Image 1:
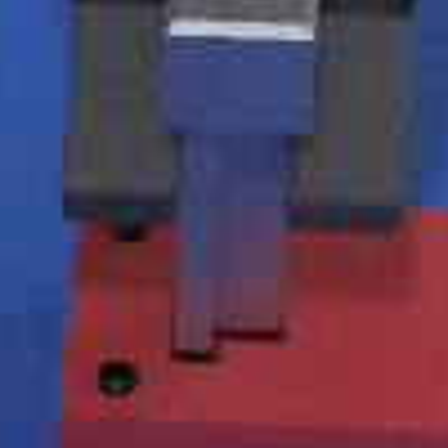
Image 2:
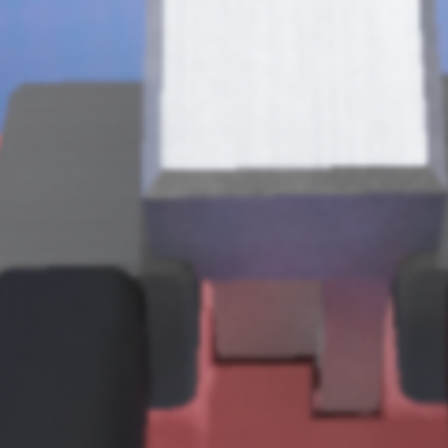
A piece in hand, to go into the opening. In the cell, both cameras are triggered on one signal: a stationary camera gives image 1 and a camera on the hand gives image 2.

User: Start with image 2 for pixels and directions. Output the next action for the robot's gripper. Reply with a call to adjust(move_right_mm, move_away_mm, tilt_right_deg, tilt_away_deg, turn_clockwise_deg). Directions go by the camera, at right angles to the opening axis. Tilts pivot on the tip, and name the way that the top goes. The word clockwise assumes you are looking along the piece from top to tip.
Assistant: adjust(-0.1, 0.2, 0, 0, 0)
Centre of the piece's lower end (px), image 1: [228, 324]
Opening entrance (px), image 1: [229, 327]
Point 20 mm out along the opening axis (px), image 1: [236, 160]
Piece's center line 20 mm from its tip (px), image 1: [235, 157]
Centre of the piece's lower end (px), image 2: [297, 337]
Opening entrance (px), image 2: [295, 335]
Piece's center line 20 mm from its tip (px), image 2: [294, 214]
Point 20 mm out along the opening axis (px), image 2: [292, 212]
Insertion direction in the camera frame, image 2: [0.01, 0.51, 0.86]
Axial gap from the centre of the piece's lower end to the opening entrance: 0.2 mm
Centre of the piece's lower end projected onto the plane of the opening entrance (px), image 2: [297, 338]
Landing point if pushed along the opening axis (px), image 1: [228, 325]
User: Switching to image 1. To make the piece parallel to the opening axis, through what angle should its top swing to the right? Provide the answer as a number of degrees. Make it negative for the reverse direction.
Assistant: 0
